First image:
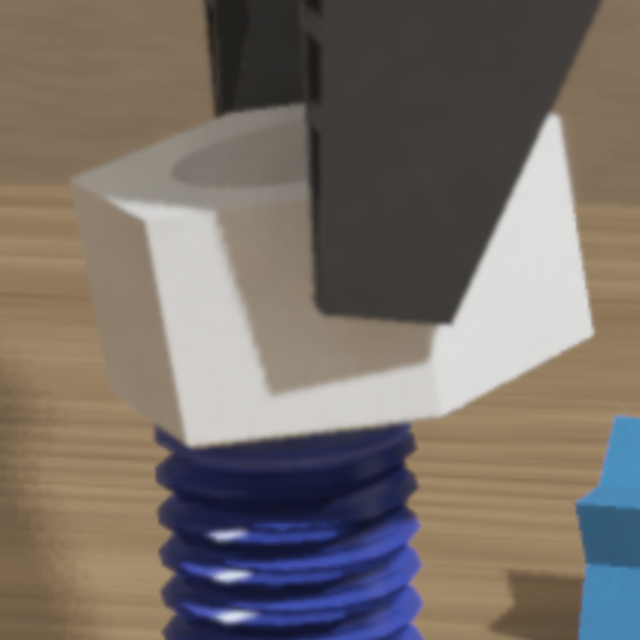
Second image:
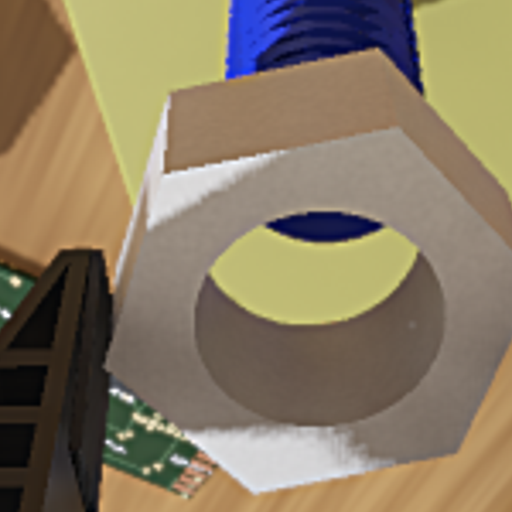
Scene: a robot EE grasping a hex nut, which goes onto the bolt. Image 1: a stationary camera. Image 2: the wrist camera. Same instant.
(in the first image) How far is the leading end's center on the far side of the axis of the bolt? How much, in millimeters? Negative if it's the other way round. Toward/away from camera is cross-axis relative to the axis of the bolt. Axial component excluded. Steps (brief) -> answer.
The first image: leading end at (349, 367), bolt at (283, 413)
The second image: leading end at (310, 228), bolt at (326, 162)
Let g be the gap along the axis, d the offset away from the first image's camera, and s the offset to the right in the first image
s ≈ 5.1 mm
In the first image it looks 3.2 mm out along the axis: 0.95 g + 0.3 d = 3.2
In the second image it looks -1.7 mm across the axis (right is positive): 0.98 d - 0.19 s = -1.7
Solving: g = 3.6 mm, d = -0.7 mm
Final answer: -0.7
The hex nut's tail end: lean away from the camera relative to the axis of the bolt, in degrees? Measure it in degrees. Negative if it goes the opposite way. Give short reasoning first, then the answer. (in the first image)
If it were straight, the hex nut would be seen about 73° from end-on
It's seen about 74° from end-on
Its tail end leans 74 - 73 = 1° further from the camera, so its leading end points nearer to the camera
Final answer: 1
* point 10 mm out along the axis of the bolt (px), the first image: (278, 285)
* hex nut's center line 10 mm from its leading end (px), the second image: (316, 282)
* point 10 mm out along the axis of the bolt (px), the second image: (328, 224)
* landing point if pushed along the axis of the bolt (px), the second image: (309, 206)
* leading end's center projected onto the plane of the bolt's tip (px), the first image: (351, 414)
